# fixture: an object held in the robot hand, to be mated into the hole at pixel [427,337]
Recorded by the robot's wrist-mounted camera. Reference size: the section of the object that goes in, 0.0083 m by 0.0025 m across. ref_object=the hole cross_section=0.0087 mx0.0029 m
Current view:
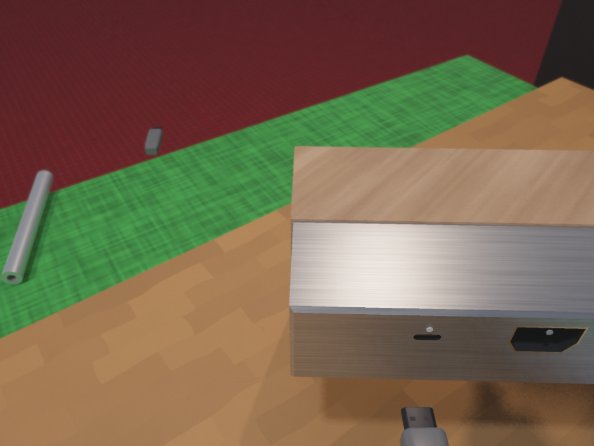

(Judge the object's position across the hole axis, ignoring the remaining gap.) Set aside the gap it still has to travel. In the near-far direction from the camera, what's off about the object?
It's too near the camera.
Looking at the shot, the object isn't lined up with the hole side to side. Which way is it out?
Left
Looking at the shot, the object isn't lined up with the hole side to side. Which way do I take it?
Right
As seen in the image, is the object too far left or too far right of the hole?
Too far left
